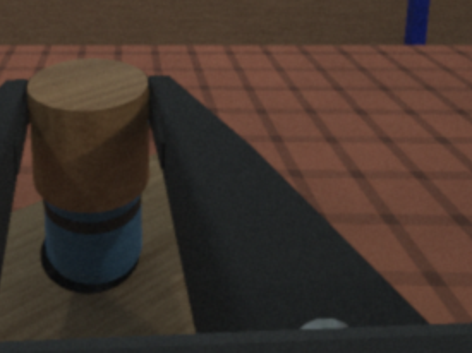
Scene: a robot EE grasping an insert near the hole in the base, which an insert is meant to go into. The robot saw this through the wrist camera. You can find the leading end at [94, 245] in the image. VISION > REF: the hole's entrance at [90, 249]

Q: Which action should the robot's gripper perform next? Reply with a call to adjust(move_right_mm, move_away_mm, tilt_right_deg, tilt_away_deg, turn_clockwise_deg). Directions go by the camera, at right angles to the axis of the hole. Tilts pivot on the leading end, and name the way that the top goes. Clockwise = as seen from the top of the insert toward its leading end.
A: adjust(-1.1, 2.5, 1, -2, 0)
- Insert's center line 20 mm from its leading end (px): [91, 166]
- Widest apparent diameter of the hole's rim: 100 px
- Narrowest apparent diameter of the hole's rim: 80 px
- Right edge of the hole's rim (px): [139, 246]
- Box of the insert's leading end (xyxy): [48, 213, 140, 283]
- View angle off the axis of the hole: 47°
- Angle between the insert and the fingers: 93°
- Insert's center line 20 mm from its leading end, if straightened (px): [92, 168]
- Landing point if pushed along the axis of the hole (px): [94, 257]
